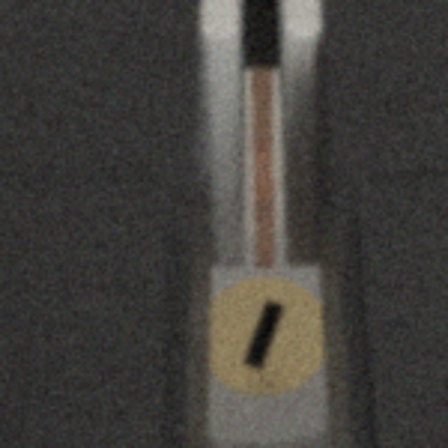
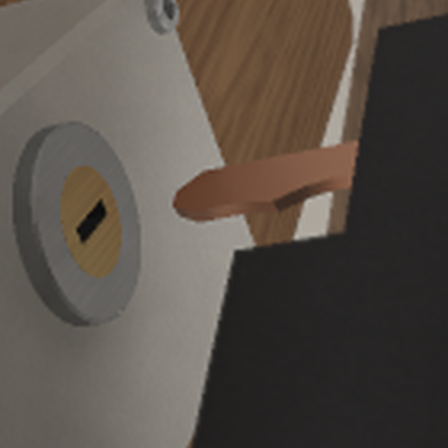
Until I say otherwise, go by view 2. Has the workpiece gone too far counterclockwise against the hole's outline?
Yes
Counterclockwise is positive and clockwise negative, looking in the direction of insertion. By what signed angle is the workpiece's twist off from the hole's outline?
+19.3°
